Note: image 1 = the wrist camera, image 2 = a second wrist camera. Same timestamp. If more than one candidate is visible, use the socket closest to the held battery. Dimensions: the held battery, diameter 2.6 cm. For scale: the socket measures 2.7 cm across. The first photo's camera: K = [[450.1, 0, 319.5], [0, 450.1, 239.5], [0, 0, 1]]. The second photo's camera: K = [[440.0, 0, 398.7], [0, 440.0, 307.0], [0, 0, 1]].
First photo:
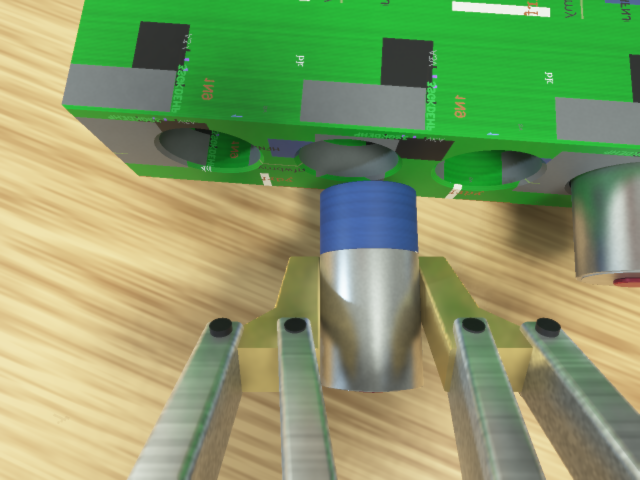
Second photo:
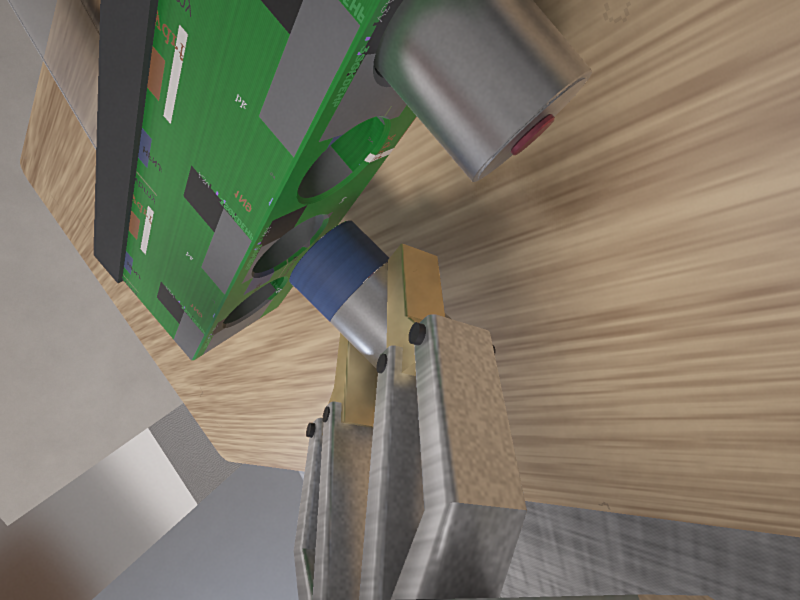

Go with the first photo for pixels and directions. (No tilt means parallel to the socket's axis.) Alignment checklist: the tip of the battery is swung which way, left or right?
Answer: left
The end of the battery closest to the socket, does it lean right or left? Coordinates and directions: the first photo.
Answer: It leans left.
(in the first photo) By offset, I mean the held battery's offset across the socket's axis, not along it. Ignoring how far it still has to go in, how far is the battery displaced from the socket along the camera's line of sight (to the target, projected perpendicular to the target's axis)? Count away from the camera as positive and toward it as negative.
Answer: +3.1 mm
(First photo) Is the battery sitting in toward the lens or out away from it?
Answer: out
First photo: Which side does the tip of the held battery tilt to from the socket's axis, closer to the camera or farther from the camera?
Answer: Closer
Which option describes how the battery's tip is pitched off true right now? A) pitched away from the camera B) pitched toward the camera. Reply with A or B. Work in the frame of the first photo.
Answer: B
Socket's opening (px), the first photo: [347, 162]
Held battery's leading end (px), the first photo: [367, 194]
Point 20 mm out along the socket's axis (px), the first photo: [343, 234]
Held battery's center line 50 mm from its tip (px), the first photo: [371, 384]
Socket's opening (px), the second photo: [291, 246]
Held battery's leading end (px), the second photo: [321, 251]
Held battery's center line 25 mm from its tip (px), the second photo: [380, 310]
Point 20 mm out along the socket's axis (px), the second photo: [334, 297]
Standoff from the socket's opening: 7.5 mm
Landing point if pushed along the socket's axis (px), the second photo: [304, 232]
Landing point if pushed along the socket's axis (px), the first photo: [368, 168]
